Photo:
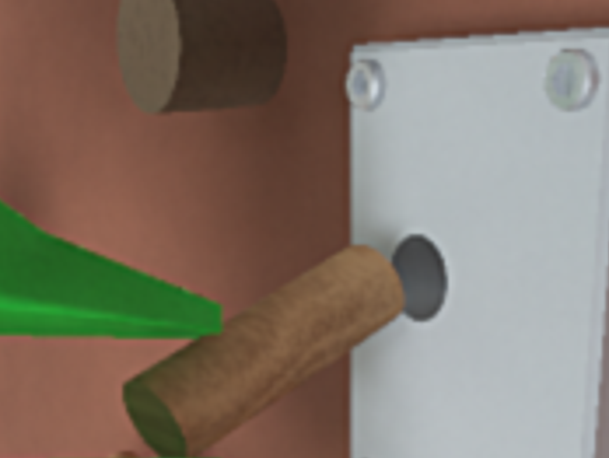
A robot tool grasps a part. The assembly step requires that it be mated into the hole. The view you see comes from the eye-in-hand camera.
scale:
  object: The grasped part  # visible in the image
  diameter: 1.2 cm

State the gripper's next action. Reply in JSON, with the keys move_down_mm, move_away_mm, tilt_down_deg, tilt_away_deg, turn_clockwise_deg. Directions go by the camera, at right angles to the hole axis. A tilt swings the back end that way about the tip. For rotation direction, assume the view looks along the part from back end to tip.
{"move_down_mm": 0.1, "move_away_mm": -3.8, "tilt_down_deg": -20, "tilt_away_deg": 2, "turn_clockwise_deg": 0}
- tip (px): (371, 283)
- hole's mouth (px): (417, 278)
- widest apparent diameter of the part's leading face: 86 px
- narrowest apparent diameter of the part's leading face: 51 px
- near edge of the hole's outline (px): (447, 275)
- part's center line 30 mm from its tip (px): (207, 389)
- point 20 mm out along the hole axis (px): (298, 292)
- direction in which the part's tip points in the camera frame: [0.66, -0.51, 0.56]
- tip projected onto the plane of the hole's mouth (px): (400, 280)
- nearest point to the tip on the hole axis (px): (388, 281)
